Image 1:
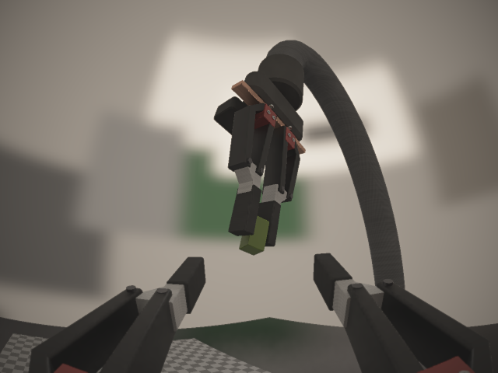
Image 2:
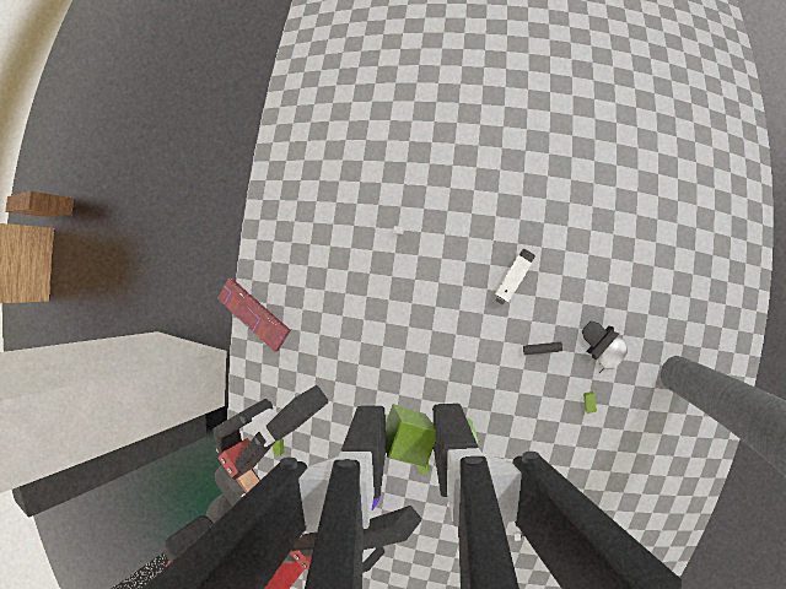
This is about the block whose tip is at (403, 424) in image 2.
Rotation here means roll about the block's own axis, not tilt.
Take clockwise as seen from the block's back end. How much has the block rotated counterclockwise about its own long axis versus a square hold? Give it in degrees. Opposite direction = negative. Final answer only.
-21

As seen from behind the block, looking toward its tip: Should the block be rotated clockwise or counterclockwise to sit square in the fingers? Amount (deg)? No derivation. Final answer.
Counterclockwise, 21°
